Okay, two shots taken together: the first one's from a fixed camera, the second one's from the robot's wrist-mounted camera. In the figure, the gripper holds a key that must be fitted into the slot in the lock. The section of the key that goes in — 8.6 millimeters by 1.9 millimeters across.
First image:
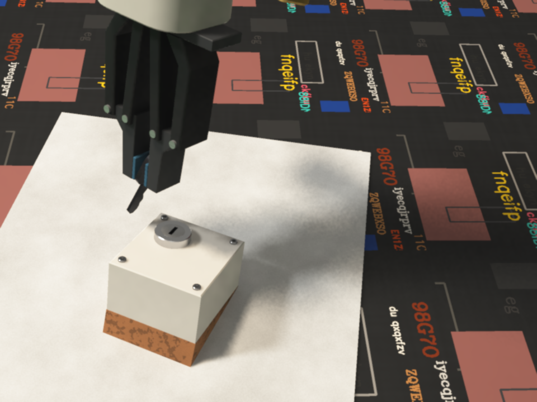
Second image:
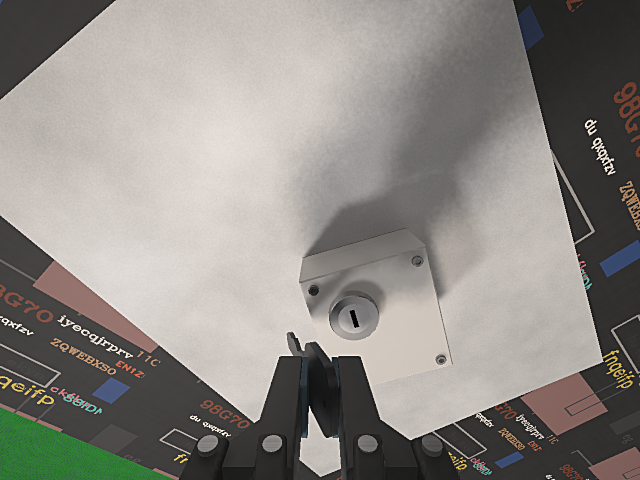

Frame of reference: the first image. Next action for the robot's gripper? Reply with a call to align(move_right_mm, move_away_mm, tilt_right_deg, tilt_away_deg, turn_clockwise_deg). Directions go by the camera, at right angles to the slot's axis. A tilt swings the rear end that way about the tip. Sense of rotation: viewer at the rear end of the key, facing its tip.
align(26.9, -14.5, -19, 9, -17)
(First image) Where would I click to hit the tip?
[130, 212]
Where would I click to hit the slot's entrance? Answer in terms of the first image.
[173, 230]
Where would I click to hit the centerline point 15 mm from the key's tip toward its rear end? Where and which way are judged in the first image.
[139, 195]
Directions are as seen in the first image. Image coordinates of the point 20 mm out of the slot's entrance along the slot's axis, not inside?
[175, 203]
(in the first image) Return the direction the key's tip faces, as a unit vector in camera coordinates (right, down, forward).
[-0.47, 0.68, 0.57]
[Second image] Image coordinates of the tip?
[288, 335]
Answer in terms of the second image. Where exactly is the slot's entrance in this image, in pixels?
[354, 318]
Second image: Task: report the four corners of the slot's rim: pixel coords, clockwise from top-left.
[349, 310], [354, 309], [359, 326], [354, 328]
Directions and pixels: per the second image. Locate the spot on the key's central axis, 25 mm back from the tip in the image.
[305, 362]
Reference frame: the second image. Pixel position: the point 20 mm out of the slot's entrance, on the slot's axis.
[359, 344]
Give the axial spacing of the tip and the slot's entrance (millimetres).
1.6
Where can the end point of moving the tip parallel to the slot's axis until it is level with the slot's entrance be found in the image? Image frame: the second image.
[289, 334]
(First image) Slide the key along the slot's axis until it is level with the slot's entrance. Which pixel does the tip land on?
[130, 214]
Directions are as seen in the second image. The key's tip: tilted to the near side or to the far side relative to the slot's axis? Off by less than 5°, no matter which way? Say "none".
Far side
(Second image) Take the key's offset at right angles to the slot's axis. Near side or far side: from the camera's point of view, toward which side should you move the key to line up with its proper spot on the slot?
Near side
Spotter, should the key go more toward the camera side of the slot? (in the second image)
Yes
